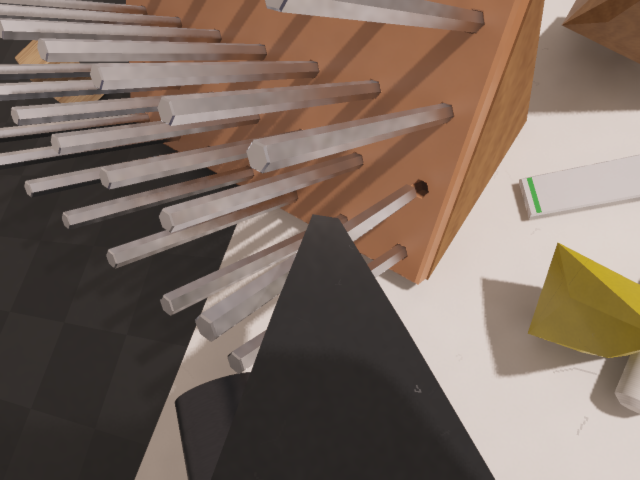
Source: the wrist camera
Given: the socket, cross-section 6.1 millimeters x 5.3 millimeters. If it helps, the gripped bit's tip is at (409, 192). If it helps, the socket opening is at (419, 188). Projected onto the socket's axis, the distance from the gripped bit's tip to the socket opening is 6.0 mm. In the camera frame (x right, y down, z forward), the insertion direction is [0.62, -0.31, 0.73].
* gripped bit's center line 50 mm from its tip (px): (317, 253)
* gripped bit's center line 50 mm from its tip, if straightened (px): (308, 241)
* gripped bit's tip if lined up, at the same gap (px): (411, 193)

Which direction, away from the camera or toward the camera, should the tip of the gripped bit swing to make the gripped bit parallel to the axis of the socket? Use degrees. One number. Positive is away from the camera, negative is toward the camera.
-1

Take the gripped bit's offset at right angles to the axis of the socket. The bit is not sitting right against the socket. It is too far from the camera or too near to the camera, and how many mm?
Too far from the camera, by 0.7 mm.
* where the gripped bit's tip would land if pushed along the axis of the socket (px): (417, 188)

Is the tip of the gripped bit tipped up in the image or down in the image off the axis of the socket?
up
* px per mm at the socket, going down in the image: 3.1
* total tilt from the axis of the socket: 4°
